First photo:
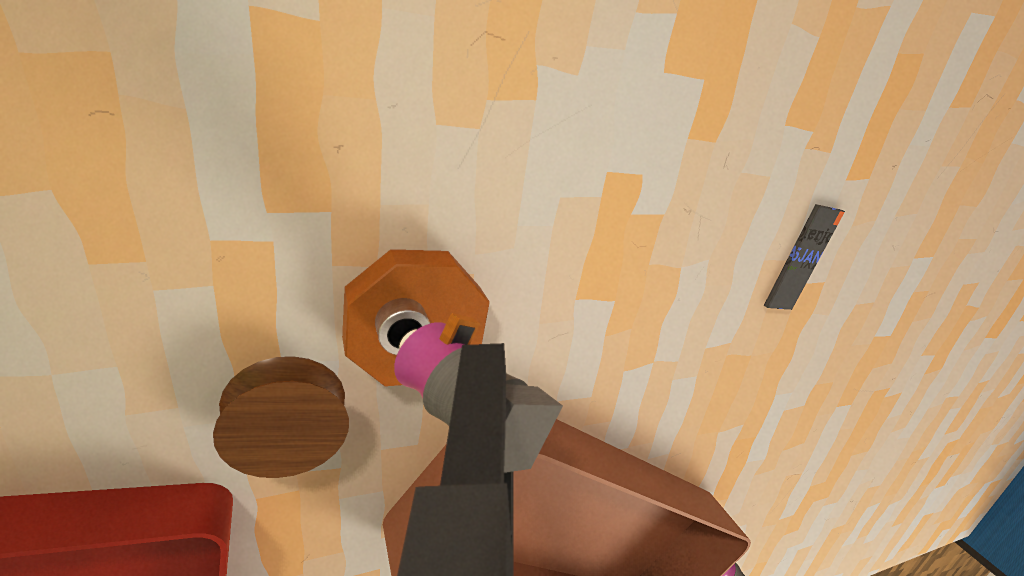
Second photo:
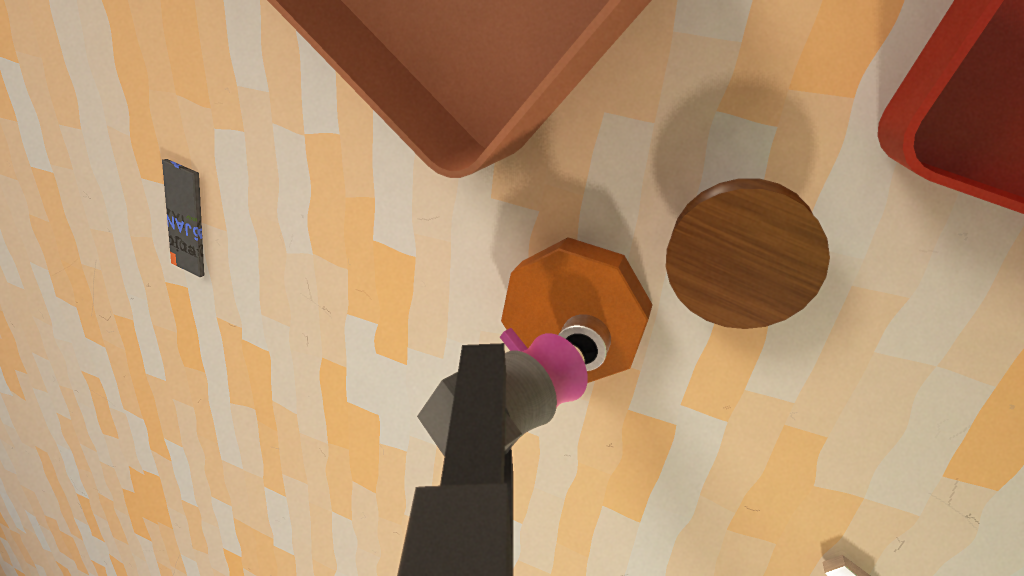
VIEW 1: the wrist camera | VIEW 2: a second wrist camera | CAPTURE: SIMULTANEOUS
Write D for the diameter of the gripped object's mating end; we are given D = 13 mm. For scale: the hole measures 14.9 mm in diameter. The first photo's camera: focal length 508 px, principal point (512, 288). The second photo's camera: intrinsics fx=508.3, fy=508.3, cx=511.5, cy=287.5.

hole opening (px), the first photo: (405, 333)
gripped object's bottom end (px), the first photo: (412, 343)
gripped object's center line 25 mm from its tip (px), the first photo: (450, 375)
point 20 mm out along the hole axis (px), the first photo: (415, 362)
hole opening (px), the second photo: (580, 349)
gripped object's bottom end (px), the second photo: (571, 358)
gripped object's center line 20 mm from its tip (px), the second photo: (540, 378)
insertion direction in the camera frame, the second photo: [0.35, -0.39, 0.85]
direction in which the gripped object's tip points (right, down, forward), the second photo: [0.67, -0.27, 0.69]
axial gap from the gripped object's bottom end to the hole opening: 8 mm
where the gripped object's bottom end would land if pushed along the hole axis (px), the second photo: (576, 348)
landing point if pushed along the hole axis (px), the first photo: (409, 332)

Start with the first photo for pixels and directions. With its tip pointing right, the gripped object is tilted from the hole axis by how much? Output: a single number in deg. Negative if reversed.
-20

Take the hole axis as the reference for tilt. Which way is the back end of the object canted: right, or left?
It's canted right.

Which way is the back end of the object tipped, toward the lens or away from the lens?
Away from the lens

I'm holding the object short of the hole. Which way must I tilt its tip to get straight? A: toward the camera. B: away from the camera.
B
